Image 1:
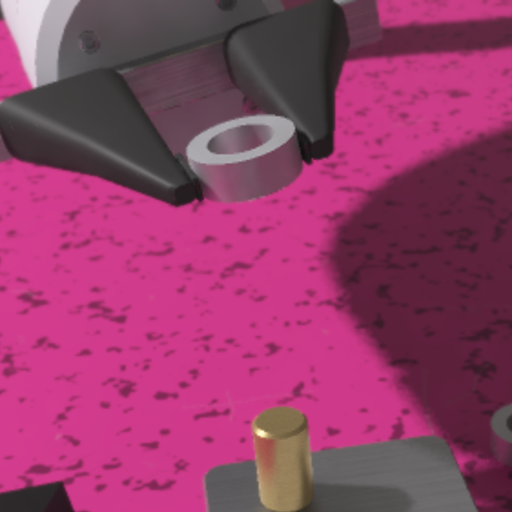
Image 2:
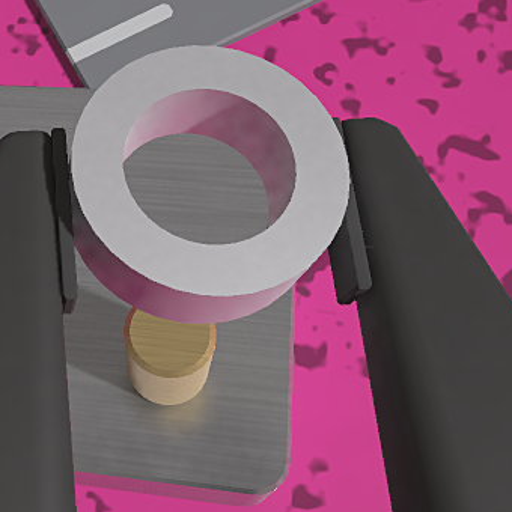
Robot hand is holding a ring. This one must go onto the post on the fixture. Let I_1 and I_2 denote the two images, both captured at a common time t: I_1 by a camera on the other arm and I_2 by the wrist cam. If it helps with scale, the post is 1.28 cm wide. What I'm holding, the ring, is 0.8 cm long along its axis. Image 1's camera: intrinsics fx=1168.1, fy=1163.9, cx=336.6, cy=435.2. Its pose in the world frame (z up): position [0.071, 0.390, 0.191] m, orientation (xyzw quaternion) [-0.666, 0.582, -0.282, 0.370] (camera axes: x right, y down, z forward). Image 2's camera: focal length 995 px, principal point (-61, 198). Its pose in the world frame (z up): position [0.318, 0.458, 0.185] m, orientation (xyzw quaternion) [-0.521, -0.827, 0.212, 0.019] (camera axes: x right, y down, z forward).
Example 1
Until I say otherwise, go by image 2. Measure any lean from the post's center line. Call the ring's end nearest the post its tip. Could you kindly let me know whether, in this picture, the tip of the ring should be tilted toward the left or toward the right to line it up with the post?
The tip should be tilted toward the right.
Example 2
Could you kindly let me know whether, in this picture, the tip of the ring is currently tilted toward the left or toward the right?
The tip is tilted toward the left.
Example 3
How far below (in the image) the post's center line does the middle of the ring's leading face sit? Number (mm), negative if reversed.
3
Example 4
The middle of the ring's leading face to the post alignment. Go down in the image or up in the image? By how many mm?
up, 3 mm
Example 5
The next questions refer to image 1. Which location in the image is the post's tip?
(279, 420)
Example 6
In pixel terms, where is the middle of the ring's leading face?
(250, 177)
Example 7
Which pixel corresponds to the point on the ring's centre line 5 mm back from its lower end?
(244, 154)
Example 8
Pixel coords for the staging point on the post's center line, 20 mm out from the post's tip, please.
(271, 343)
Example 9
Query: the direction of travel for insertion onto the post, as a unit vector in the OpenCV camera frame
[0.06, 0.82, 0.57]
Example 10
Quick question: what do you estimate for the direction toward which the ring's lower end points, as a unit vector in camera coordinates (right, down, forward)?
[0.19, 0.78, 0.60]
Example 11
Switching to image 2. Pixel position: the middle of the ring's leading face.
(189, 203)
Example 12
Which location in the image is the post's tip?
(169, 331)
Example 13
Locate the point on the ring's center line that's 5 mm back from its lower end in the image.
(200, 180)
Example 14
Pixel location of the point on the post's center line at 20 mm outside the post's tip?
(173, 291)
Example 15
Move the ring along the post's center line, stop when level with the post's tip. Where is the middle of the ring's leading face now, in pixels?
(173, 352)
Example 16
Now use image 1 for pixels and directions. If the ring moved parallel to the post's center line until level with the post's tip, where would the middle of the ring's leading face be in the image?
(274, 413)
